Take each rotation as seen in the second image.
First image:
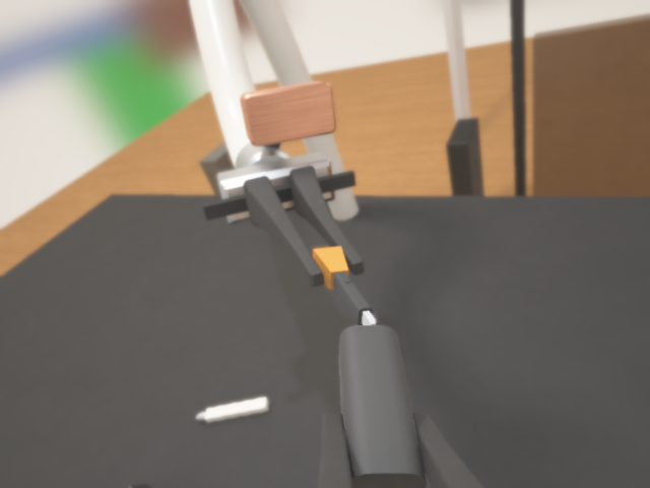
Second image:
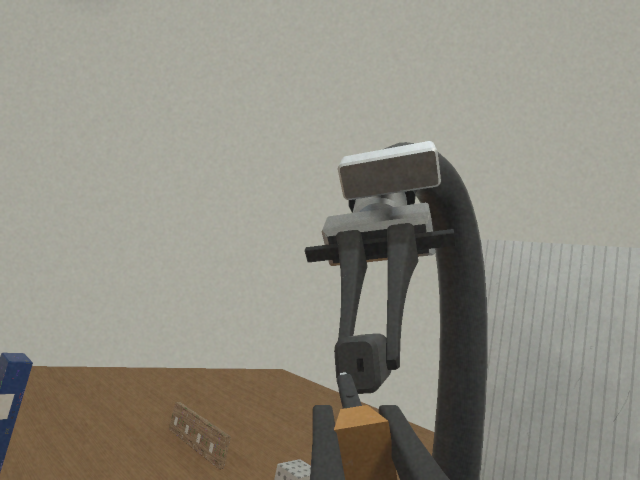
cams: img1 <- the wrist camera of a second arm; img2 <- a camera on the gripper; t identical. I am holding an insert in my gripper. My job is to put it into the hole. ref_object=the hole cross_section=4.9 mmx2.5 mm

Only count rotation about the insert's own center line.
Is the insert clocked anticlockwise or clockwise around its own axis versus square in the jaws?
anticlockwise

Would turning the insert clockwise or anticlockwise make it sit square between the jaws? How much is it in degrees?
9.4° clockwise
